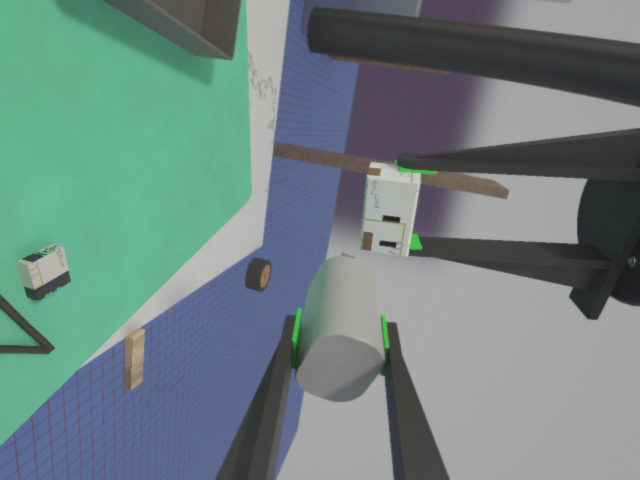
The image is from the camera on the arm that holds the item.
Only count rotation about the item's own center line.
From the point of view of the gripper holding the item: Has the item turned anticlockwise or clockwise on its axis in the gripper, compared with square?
clockwise

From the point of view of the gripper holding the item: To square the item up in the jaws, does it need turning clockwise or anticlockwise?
anticlockwise

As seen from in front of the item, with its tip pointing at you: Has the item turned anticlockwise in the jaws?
yes

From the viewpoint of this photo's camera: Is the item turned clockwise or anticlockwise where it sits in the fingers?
clockwise
